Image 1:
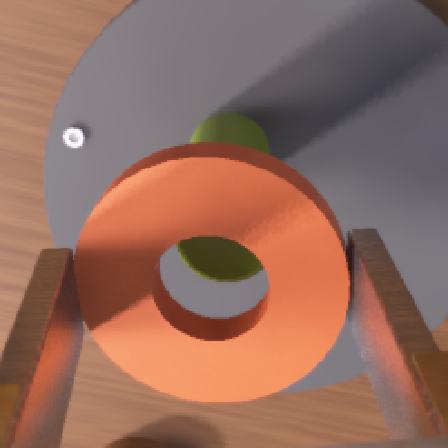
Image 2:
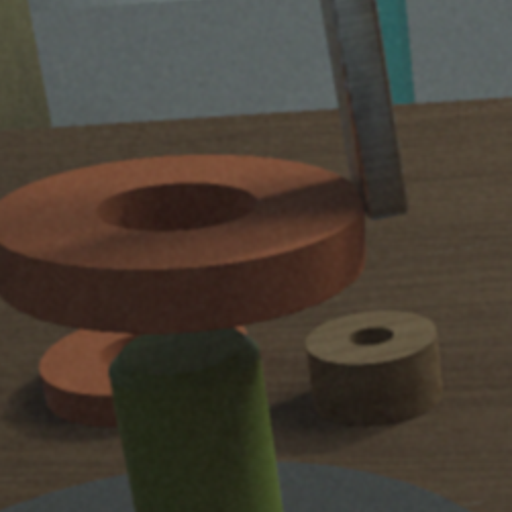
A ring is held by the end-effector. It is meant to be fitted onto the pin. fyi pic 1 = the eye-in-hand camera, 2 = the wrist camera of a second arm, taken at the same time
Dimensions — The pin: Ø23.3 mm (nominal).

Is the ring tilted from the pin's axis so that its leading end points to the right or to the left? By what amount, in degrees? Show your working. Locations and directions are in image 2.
Leading end at (181, 265)
10 mm back along its center line: (176, 200)
If it were straight, that would be at (171, 201)
The difference has a component of 5.5 px to the right
At about 6.9 px/mm, that's 5.5 / 6.9 = 0.8 mm
Its tail end leans asin(0.8 / 10) = 5° that way, so its leading end points to the left
Answer: 5° left
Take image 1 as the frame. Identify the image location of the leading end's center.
(215, 268)
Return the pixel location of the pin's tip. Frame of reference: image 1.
(226, 240)
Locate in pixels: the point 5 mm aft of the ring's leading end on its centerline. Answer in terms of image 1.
(213, 280)
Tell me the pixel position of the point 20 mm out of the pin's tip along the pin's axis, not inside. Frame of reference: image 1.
(224, 282)
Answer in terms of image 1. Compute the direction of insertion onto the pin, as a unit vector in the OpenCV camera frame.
[-0.04, -0.46, 0.89]
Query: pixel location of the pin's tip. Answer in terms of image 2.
(182, 347)
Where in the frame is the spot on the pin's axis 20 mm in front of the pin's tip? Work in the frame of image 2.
(161, 222)
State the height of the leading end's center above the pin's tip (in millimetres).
12.9
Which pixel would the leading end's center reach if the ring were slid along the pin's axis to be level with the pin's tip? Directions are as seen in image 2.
(194, 344)
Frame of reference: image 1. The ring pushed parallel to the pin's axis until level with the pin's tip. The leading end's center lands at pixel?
(217, 242)
